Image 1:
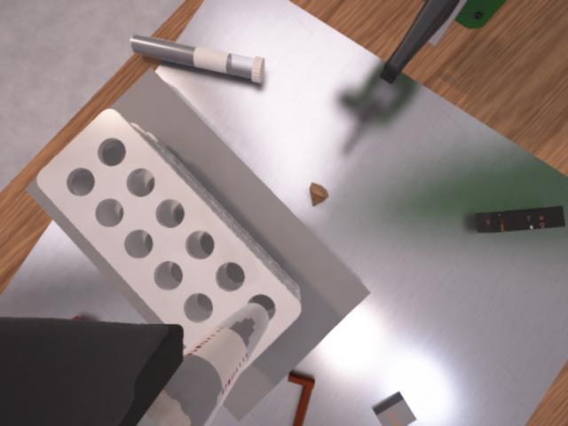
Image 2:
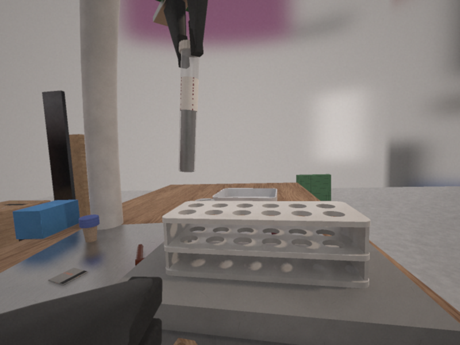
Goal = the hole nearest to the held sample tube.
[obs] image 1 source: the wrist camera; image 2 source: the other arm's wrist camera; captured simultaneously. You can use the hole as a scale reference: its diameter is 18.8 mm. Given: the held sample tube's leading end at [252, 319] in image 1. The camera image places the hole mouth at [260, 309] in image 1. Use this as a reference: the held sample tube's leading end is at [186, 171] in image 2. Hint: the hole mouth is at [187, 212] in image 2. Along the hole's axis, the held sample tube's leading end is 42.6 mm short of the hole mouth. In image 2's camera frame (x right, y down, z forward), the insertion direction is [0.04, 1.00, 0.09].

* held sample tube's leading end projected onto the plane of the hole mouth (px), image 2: [189, 213]
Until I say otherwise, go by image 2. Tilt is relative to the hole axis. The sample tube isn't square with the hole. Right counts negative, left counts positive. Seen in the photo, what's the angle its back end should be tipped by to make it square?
5°
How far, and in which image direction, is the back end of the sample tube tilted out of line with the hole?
5° to the right
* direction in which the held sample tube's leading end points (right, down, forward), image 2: [-0.06, 0.99, 0.13]
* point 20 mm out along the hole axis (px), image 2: [186, 192]
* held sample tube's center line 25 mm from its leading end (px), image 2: [187, 145]
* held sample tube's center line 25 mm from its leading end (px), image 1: [242, 331]
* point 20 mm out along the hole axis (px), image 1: [257, 318]
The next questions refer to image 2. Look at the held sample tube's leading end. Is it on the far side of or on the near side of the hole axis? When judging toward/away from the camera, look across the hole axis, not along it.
near side
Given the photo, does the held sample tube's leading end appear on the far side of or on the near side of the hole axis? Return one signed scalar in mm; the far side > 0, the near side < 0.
-5.3
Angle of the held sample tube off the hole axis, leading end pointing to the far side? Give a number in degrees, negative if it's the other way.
3
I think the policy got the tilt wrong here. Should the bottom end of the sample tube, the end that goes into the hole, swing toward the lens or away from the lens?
toward
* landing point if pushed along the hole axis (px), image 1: [261, 300]
